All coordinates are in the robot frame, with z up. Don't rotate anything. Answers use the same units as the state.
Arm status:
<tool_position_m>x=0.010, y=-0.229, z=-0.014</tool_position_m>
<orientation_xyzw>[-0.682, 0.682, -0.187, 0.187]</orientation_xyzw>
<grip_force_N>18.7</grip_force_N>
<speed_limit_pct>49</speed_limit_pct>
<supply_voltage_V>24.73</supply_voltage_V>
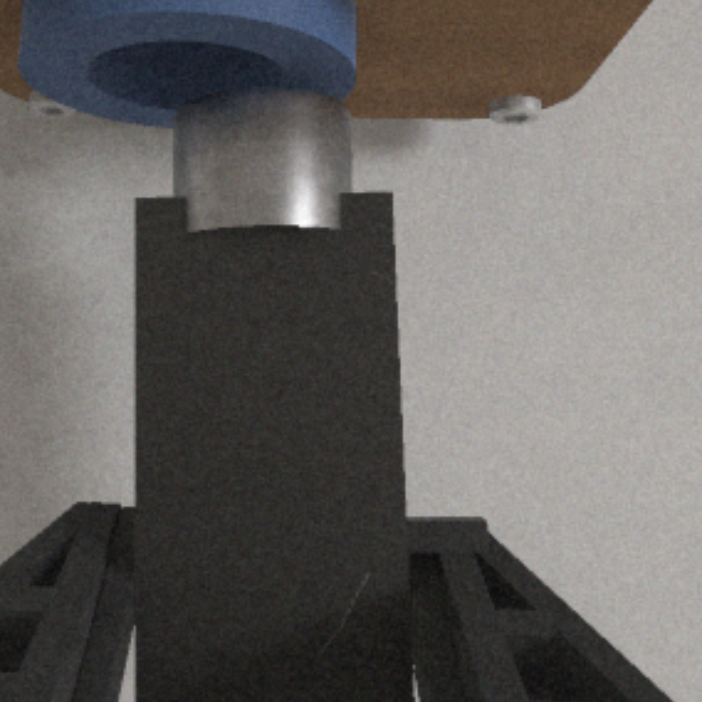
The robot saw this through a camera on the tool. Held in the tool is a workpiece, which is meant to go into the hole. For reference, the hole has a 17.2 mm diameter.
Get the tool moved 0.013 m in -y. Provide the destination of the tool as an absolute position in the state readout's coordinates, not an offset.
x=0.010, y=-0.242, z=-0.014
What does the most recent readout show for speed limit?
49%
